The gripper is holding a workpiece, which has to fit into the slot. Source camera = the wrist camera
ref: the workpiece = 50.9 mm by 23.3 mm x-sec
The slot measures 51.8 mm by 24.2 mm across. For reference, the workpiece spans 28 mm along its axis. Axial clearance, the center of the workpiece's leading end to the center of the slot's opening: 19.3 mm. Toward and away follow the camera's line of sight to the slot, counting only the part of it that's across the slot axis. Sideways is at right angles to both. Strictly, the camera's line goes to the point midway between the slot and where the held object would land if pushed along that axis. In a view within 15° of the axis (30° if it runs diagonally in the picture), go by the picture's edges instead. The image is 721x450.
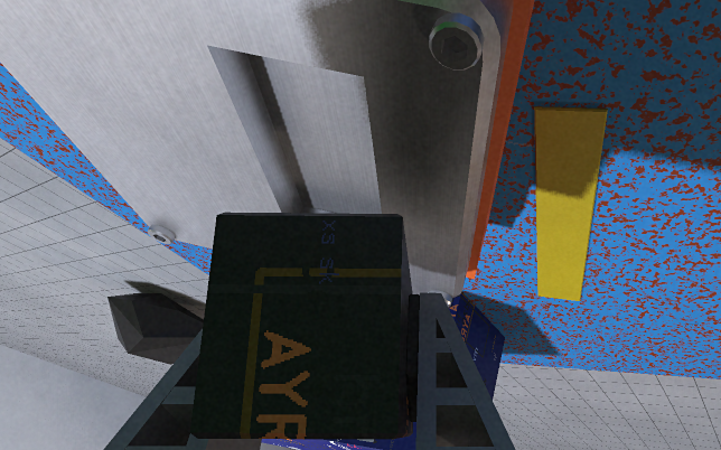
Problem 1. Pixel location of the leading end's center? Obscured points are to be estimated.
[344, 272]
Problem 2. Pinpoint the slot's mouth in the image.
[318, 175]
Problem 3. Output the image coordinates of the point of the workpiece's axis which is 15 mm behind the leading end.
[339, 358]
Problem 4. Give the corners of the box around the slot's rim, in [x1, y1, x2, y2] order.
[206, 45, 387, 255]
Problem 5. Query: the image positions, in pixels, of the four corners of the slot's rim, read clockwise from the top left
[206, 45], [363, 76], [387, 255], [291, 233]
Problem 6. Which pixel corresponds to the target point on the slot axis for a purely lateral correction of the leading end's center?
[281, 259]
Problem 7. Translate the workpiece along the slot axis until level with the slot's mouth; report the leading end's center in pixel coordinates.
[375, 186]
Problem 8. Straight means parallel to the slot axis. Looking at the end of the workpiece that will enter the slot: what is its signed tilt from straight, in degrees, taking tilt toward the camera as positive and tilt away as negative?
5°
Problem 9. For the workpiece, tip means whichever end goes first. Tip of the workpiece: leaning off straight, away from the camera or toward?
Toward
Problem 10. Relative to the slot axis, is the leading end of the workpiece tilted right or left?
left
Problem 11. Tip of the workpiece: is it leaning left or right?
Left.
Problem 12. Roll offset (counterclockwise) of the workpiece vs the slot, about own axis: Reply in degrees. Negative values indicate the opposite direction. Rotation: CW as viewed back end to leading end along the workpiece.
-1
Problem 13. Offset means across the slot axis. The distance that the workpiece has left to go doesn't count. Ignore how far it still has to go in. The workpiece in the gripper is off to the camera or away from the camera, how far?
To the camera, 4.5 mm.
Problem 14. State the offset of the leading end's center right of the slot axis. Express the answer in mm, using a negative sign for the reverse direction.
+10.7
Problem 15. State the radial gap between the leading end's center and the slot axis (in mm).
11.6
